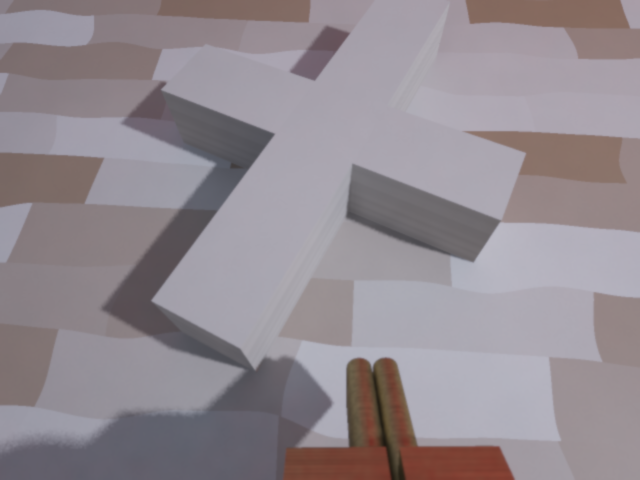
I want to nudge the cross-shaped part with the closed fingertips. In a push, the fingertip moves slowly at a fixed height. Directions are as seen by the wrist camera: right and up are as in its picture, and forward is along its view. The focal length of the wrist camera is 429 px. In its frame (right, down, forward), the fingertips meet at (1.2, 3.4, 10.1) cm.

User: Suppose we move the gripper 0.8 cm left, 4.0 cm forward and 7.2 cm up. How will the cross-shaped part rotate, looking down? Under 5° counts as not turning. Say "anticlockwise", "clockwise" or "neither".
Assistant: neither
